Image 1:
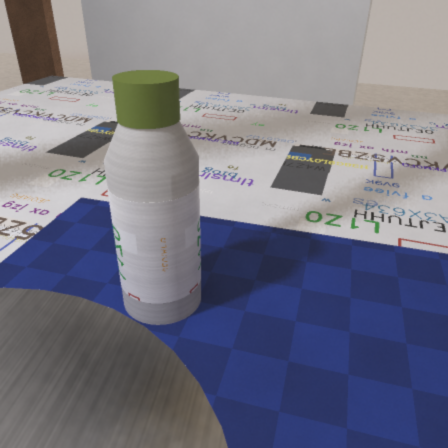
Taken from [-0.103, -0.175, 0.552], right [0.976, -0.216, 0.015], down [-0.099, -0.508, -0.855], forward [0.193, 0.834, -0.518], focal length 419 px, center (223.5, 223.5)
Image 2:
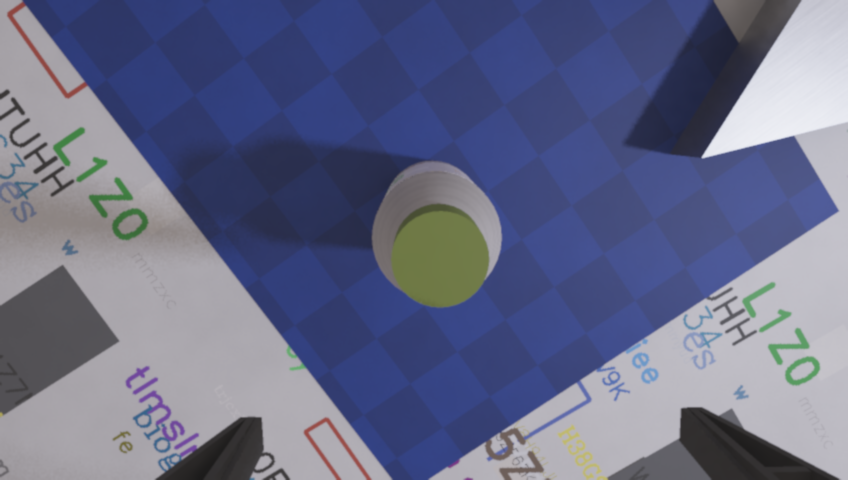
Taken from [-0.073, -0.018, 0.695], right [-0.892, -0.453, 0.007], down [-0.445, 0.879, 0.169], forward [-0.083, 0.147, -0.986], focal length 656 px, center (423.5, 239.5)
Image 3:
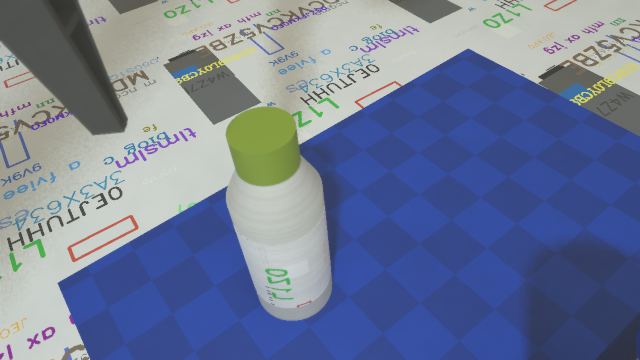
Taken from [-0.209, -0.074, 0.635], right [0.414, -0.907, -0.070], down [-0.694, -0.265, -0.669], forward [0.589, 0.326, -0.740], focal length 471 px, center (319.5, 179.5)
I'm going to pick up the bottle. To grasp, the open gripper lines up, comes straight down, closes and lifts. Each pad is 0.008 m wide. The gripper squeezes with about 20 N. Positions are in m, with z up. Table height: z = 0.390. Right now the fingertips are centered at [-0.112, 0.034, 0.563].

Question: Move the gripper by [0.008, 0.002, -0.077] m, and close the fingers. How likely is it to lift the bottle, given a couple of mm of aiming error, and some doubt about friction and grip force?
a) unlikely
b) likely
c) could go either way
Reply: a

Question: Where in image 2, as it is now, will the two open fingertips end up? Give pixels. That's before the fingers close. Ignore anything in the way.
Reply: [293, 319] and [564, 313]
